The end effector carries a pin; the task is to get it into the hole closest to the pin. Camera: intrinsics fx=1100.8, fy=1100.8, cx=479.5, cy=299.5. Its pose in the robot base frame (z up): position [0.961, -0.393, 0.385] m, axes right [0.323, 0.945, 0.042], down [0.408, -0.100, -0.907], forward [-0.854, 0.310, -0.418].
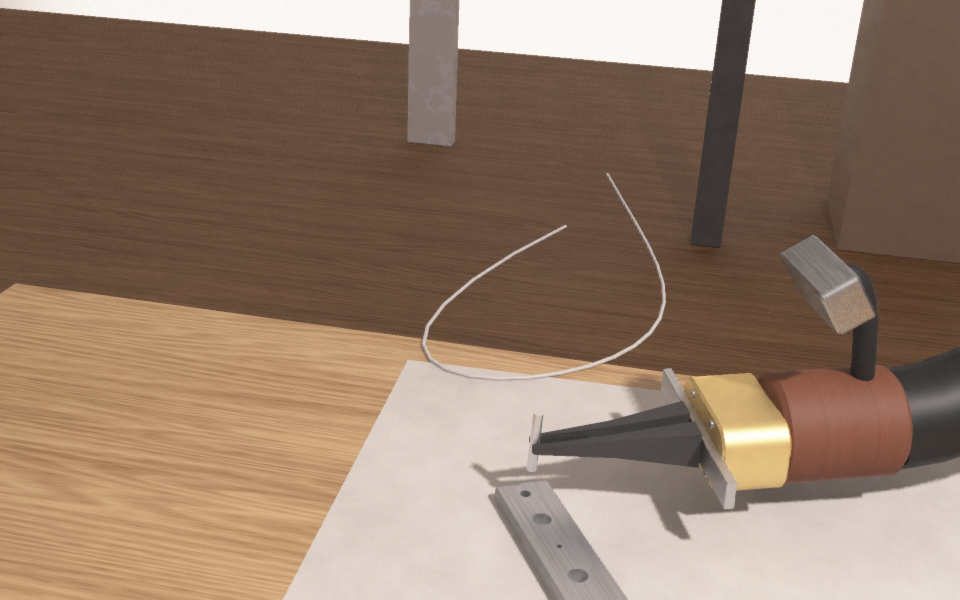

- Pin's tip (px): (531, 469)
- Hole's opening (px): (525, 493)
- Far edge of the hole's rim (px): (525, 490)
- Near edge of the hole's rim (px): (525, 496)
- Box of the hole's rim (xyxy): [519, 490, 530, 496]
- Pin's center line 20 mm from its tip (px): (535, 439)
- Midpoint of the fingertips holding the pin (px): (531, 445)
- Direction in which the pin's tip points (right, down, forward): [-0.09, 0.92, 0.38]
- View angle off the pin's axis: 59 degrees
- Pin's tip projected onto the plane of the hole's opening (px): (529, 493)
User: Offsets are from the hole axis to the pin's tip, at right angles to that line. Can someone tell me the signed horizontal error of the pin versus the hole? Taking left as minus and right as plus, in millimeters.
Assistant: +2.5 mm
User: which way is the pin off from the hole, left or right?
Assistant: right
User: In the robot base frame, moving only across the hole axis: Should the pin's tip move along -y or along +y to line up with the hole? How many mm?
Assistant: 2.6 mm -y
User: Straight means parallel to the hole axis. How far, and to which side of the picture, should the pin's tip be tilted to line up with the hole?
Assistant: 3° to the right
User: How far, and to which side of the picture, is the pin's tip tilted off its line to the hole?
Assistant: 3° to the left
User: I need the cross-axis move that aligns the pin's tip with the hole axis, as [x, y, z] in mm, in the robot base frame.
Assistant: [-0.5, -2.6, 0.0]
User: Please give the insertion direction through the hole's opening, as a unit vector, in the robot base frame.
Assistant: [0.00, 0.00, -1.00]
